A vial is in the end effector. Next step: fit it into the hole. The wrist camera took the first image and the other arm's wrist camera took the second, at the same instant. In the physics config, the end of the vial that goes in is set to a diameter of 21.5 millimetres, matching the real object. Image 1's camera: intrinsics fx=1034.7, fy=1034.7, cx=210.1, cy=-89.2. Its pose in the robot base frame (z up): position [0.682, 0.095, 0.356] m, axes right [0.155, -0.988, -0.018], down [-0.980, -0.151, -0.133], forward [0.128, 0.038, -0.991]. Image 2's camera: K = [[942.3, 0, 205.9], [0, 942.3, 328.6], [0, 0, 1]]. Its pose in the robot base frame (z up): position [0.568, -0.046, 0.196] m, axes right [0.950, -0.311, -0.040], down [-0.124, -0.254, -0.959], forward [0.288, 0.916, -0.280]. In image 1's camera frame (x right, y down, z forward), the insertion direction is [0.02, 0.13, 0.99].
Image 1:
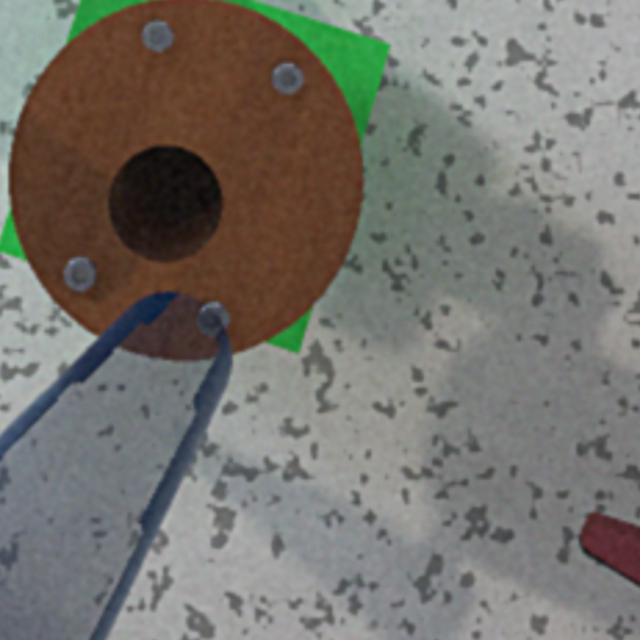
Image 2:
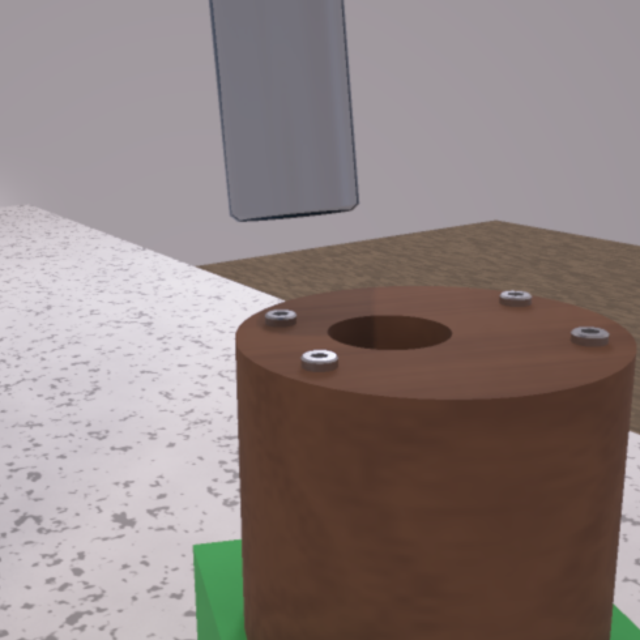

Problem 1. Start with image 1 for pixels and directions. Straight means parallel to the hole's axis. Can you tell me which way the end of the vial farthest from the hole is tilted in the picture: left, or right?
Left

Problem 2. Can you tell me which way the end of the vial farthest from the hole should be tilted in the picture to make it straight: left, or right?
Right

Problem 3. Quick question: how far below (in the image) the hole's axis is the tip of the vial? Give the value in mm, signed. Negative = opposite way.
22

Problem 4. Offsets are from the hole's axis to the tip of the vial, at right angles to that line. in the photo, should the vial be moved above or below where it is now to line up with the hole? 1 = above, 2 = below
1
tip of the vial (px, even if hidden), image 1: (171, 355)
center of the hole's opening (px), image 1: (165, 203)
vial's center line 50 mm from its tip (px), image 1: (90, 468)
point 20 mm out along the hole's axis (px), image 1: (158, 219)
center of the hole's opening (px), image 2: (389, 331)
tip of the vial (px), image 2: (294, 215)
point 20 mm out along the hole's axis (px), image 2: (390, 224)
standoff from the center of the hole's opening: 24 mm
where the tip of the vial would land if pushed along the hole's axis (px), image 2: (296, 355)
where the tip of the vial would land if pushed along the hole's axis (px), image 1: (178, 318)

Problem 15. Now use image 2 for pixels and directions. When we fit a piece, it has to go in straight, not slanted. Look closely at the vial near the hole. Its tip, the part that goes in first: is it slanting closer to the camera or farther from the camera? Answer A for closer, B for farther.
A

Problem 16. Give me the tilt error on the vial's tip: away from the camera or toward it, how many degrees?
Toward the camera, 7°
